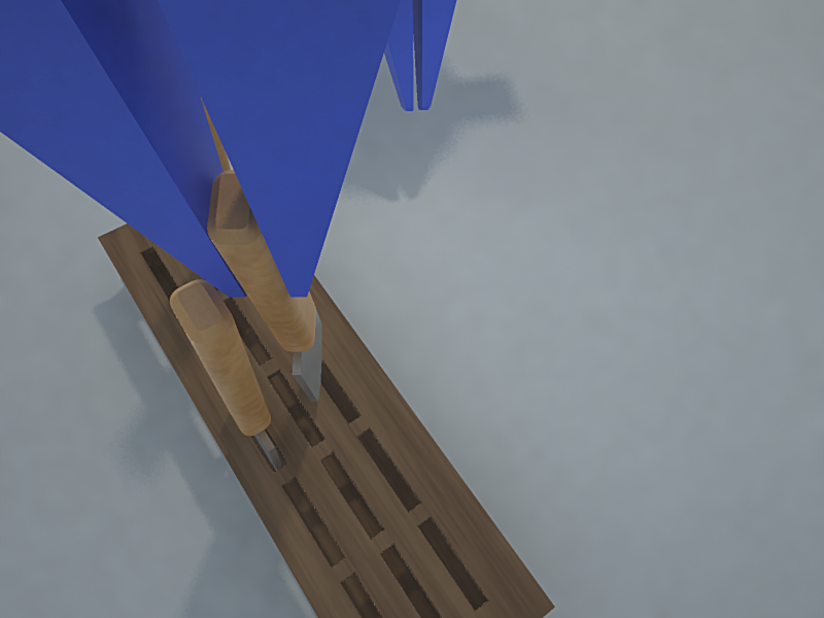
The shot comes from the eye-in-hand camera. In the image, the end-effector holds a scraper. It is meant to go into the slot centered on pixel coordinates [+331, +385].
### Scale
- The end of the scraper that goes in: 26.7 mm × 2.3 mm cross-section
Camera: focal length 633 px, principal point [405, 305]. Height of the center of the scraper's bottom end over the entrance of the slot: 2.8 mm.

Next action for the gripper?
Swing the scraper's top 5 degrees right and 7 degrees away from the camera, pivoting on its bottom. Twist it 35 degrees counterclockwise, as seen from its top. Move the scraper 3 mm right and 6 mm toward the camera. Then guide it straight in.
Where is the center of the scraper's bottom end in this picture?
[319, 367]
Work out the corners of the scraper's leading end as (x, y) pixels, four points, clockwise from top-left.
[318, 352], [322, 352], [320, 383], [317, 383]
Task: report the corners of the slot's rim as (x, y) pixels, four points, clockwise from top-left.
[302, 356], [315, 348], [360, 415], [348, 423]
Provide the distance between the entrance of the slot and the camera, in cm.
22.2 cm
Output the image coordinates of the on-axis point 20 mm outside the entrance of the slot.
[329, 363]
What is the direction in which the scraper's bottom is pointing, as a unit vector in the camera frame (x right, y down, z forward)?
[0.00, 0.34, 0.94]
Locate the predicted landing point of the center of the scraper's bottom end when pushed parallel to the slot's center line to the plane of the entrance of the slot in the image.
[320, 370]
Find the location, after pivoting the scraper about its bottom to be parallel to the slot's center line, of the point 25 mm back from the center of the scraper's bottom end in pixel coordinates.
[315, 337]
